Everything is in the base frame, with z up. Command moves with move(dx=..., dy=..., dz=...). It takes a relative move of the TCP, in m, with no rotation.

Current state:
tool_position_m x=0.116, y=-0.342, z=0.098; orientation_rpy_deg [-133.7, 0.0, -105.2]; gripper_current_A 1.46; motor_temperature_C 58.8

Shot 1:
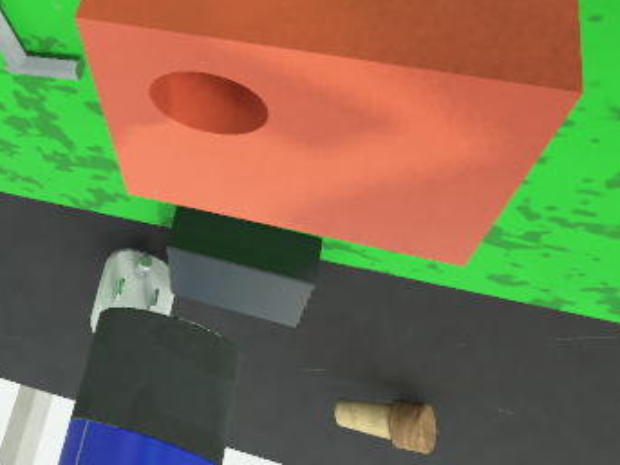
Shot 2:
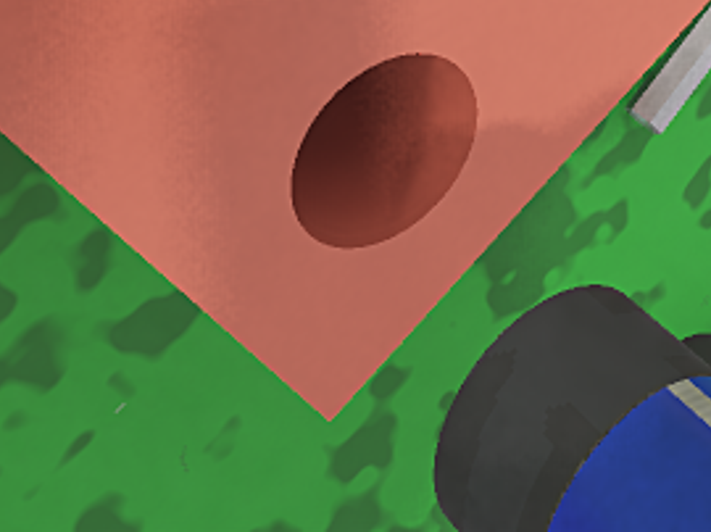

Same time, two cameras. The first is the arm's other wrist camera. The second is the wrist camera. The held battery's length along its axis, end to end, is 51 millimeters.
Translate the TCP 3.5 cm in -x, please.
move(dx=-0.035, dy=0.000, dz=0.000)
